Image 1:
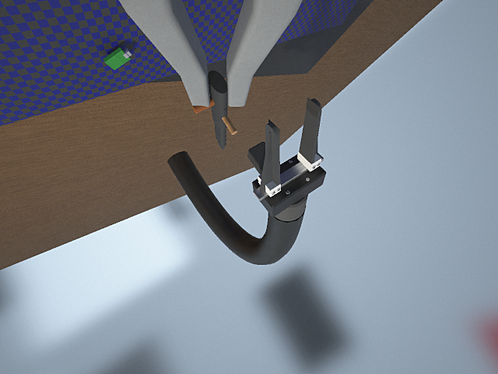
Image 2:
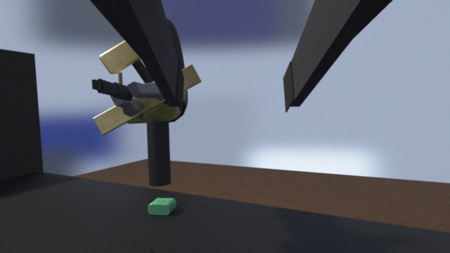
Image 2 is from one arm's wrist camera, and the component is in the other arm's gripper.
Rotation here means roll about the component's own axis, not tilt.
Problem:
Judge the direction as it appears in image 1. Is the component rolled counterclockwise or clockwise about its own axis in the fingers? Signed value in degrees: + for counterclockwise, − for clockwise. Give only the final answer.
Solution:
+27

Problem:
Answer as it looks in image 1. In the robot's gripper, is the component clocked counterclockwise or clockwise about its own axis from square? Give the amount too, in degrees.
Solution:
27° counterclockwise

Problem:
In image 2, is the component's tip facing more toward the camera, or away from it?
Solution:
Toward

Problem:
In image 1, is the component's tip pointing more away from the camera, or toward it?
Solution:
Away

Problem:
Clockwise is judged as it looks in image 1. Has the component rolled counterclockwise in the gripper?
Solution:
Yes
